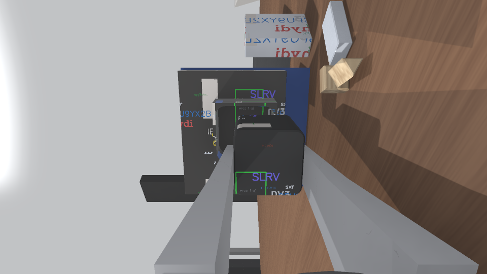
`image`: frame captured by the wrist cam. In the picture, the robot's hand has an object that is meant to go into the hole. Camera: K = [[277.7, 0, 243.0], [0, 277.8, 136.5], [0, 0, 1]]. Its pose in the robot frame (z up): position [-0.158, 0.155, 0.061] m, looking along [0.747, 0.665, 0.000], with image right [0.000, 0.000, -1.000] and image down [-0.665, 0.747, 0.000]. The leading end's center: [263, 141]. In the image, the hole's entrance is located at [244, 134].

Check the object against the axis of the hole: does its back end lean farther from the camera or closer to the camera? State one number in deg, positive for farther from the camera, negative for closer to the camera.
0

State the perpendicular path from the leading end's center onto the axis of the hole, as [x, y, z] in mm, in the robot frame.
[0.1, -0.2, 13.6]

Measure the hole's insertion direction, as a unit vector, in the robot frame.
[0.90, 0.44, 0.00]

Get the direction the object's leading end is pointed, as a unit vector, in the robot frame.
[0.90, 0.44, 0.00]

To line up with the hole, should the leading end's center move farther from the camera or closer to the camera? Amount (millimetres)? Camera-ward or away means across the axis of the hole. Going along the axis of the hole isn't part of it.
Closer, 2.0 mm

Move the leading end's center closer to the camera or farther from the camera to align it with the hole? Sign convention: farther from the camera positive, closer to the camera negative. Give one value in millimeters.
-2.0

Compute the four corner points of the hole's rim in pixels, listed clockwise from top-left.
[215, 106], [274, 106], [272, 161], [216, 161]

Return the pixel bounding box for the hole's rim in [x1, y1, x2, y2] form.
[215, 106, 274, 161]

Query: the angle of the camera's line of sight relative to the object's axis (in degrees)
17 deg

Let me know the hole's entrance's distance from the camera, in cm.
22.4 cm

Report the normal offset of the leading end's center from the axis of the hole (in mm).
13.6 mm
